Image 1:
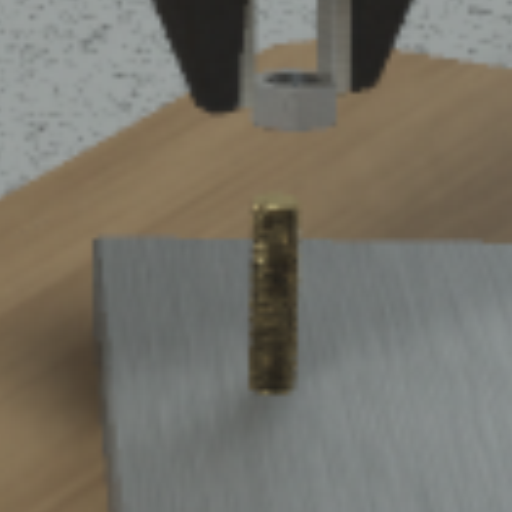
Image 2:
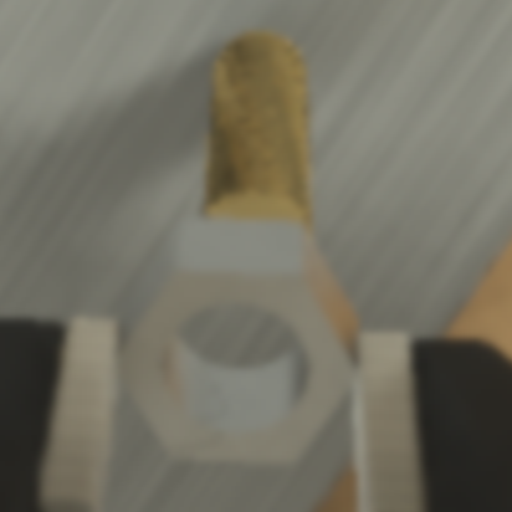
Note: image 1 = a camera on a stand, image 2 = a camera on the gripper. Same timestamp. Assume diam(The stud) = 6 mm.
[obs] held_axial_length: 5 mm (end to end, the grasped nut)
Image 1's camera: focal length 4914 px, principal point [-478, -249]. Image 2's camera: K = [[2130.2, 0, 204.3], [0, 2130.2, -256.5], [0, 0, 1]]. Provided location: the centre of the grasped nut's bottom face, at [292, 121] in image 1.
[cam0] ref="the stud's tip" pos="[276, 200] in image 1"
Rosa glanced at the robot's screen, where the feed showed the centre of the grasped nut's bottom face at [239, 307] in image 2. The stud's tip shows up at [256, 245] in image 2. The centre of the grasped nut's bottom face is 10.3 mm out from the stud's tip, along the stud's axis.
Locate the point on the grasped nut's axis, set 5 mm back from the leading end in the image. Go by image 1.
[292, 80]
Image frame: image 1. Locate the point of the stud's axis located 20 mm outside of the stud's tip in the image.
[280, 39]
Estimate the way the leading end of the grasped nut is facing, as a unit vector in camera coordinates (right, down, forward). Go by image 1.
[0.02, 0.98, 0.18]
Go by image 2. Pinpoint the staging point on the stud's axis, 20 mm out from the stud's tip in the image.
[251, 457]
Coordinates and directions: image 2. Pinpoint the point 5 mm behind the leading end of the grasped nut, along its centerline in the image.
[235, 367]
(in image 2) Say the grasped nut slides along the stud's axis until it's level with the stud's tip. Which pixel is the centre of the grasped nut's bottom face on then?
[242, 211]
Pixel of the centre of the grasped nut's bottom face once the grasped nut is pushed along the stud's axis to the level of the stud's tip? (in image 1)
[290, 204]
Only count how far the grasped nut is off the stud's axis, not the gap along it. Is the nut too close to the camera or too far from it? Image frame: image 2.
Too close
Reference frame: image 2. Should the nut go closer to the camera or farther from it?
Farther
